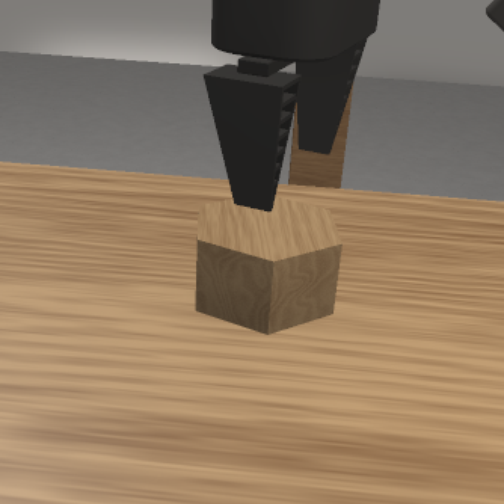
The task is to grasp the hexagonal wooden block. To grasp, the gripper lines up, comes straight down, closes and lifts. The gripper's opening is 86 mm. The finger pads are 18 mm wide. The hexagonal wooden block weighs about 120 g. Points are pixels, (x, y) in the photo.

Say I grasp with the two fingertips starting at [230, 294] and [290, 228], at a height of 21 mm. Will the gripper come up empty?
No
